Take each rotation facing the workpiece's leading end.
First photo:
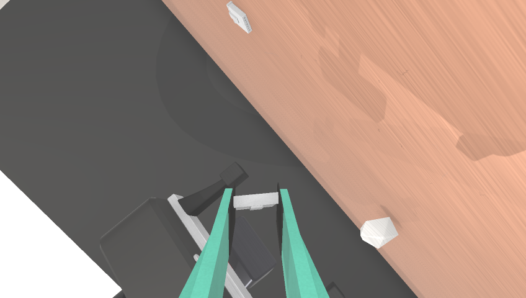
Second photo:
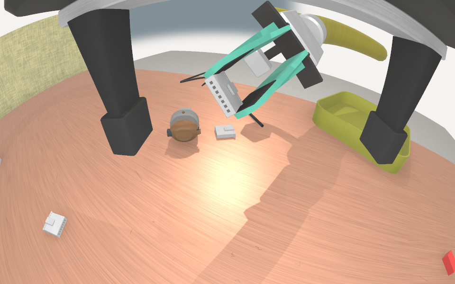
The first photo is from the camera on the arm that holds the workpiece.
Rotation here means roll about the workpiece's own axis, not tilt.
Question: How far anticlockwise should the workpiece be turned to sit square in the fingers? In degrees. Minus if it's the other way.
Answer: 6

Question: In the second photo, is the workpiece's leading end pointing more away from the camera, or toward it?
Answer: Toward
